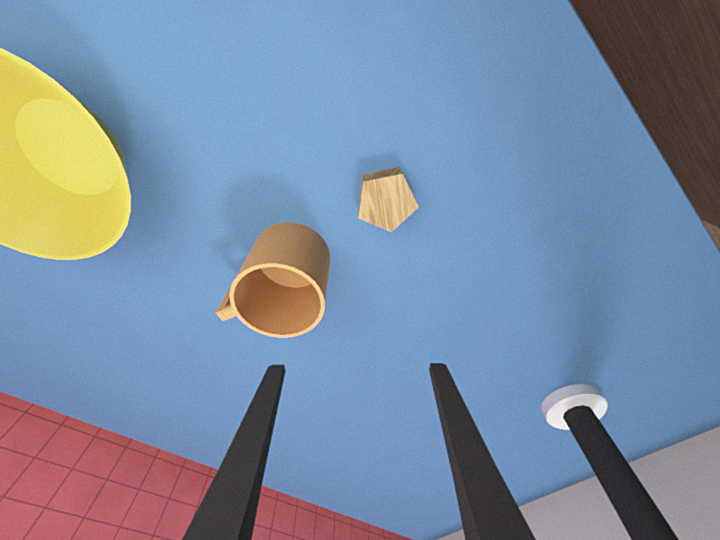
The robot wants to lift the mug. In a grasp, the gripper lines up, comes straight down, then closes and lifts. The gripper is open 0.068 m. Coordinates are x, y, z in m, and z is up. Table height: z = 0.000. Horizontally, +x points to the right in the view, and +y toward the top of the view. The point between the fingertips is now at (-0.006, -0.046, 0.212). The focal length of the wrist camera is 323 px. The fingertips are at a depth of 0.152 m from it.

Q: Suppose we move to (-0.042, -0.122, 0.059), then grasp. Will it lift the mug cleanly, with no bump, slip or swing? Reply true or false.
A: true

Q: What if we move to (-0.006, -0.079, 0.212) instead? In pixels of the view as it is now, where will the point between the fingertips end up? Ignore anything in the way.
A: (357, 407)

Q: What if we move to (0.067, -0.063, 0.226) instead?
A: (516, 413)

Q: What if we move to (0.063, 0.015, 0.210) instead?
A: (541, 248)

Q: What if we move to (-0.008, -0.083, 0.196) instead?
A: (354, 386)

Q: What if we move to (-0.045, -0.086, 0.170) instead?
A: (296, 356)

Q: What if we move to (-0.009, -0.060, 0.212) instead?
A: (352, 386)

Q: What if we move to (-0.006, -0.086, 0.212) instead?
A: (357, 417)

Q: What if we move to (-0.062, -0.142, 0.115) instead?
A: (293, 353)
